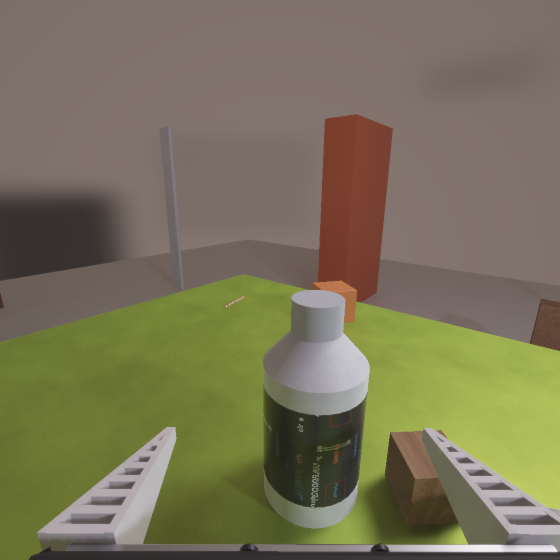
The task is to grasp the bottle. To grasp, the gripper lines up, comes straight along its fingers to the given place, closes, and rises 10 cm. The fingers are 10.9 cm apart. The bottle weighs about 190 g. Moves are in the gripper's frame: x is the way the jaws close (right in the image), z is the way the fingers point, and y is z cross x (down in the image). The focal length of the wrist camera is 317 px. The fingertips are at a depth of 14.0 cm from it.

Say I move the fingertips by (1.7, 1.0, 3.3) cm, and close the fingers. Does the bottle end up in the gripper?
Yes
